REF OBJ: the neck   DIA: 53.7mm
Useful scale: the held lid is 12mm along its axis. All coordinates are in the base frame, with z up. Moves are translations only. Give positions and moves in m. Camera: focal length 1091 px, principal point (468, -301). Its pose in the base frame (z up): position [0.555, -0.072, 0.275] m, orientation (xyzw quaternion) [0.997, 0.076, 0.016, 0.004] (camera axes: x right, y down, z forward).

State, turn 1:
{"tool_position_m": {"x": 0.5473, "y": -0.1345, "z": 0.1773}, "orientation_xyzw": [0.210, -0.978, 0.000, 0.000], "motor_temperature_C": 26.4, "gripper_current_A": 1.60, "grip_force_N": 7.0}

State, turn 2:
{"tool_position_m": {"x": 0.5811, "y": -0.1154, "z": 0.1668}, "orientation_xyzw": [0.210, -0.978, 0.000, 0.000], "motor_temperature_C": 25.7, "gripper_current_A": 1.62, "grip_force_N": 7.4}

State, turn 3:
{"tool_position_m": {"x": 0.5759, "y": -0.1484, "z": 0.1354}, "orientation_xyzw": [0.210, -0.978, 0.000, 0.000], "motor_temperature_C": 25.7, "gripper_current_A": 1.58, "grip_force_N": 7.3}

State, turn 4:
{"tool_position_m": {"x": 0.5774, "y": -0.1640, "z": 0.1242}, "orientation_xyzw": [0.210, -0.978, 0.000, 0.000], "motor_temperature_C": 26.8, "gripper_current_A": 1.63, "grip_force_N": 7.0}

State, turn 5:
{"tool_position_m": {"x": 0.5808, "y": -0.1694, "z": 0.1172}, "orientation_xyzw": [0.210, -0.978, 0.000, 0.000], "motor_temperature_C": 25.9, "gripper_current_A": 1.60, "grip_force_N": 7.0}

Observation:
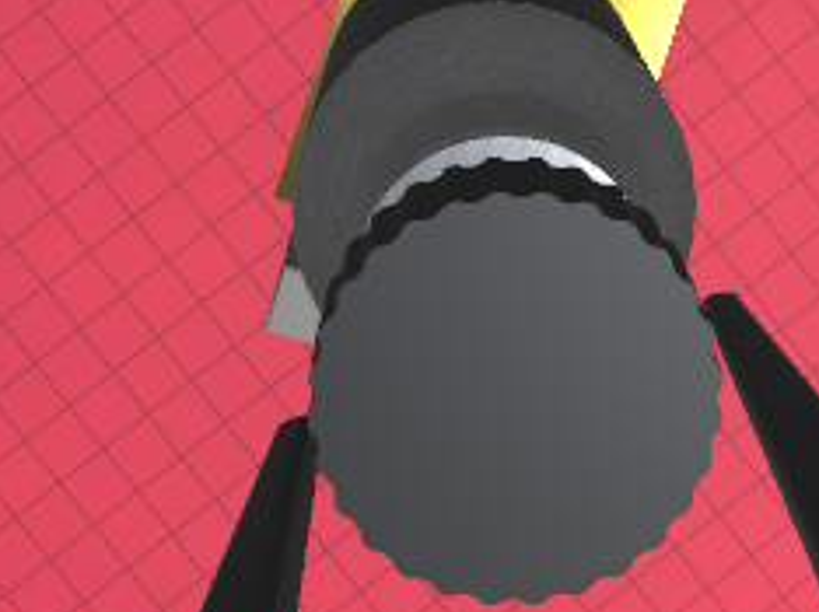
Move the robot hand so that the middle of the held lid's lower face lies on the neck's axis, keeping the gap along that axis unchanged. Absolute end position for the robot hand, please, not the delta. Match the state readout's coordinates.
{"x": 0.5808, "y": -0.1694, "z": 0.1172}
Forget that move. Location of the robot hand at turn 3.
{"x": 0.5759, "y": -0.1484, "z": 0.1354}
